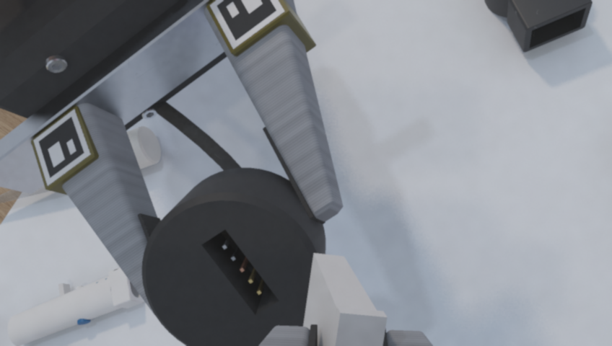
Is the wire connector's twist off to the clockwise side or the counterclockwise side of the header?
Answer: clockwise

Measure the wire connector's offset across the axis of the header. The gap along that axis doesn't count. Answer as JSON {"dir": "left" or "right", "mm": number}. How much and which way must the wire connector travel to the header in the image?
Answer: {"dir": "left", "mm": 16}

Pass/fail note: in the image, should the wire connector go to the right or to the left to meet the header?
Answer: To the left

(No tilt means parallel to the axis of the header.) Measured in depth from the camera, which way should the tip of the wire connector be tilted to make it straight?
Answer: Toward the camera

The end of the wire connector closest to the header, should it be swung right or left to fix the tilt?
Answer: It should be swung right.
